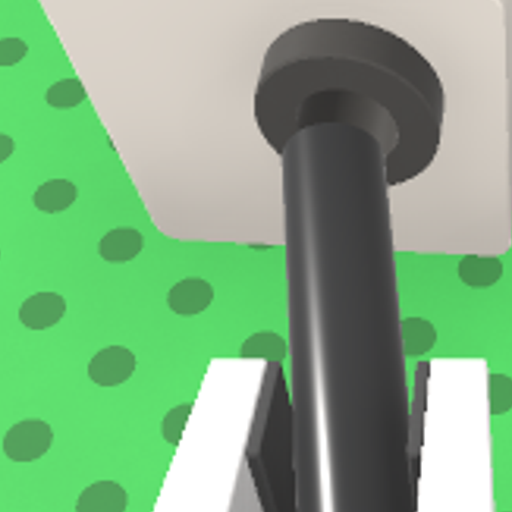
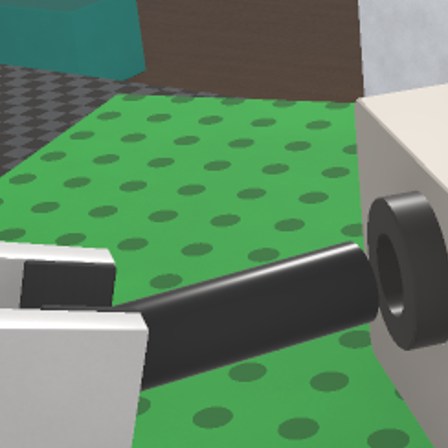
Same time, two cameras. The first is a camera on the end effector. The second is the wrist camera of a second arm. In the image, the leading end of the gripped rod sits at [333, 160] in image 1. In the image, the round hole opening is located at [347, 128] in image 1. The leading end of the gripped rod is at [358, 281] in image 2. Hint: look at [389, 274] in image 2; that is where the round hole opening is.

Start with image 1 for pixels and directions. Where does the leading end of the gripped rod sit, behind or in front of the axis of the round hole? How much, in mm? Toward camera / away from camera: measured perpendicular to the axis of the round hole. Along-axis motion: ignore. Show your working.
Image 1: tip at [333, 160], round hole at [347, 128]
Image 2: tip at [358, 281], round hole at [389, 274]
Let g be the gap along the axis, d the offset away from image 1's camera, and s the offset to the right in image 1
s ≈ -1.1 mm
In image 1 it looks 5.2 mm out along the axis: 0.74 g + 0.67 d = 5.2
In image 2 it looks 0.3 mm across the axis (down is positive): 0.72 d + 0.69 s = 0.3
Solving: g = 5.7 mm, d = 1.5 mm
So: 1.5 mm behind

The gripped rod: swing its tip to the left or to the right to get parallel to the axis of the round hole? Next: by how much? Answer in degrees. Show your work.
Tip at [333, 160]
50 mm back along its center line: [353, 445]
If it were straight, that would be at [278, 449]
The difference has a component of 73.2 px to the right
At about 7.66 px/mm, that's 73.2 / 7.66 = 9.6 mm
Its tail end leans asin(9.6 / 50) = 11° that way, so its tip points to the left
So: 11° right

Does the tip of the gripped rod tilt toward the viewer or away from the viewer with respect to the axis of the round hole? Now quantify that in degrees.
4° away
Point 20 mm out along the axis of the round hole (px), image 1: [328, 230]
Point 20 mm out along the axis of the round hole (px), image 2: [285, 294]
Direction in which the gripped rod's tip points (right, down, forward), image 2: [0.90, -0.26, 0.36]
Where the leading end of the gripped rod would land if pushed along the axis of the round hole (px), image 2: [387, 276]
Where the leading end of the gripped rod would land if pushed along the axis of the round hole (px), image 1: [339, 132]
